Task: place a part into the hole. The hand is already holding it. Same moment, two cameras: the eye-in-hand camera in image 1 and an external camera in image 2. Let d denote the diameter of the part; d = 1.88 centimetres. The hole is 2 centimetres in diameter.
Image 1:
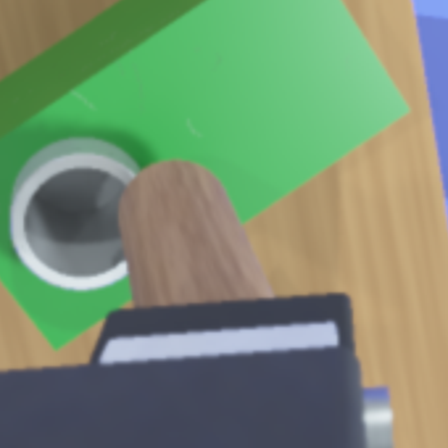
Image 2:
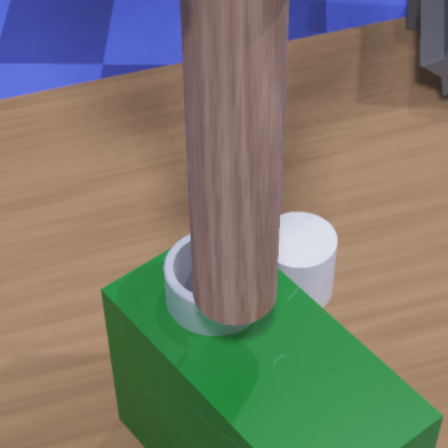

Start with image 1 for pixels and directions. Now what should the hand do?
Move the part 15.4 mm left and 0.7 mm away from the camera. Then guide it straight in.
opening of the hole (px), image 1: (82, 223)
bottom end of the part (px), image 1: (174, 213)
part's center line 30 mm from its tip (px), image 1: (193, 273)
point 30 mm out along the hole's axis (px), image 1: (88, 282)
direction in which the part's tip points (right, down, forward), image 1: [-0.19, -0.24, 0.95]
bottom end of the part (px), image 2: (234, 292)
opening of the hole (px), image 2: (214, 265)
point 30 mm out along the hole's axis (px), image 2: (212, 174)
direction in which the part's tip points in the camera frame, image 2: [0.04, 0.65, 0.76]
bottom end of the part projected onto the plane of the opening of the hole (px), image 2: (234, 313)
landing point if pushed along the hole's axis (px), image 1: (170, 201)

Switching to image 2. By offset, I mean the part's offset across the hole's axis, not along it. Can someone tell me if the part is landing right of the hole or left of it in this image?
It's landing right of it.

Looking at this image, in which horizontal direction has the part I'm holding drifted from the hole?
To the right.

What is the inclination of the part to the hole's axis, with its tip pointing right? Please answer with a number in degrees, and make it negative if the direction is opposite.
0.0
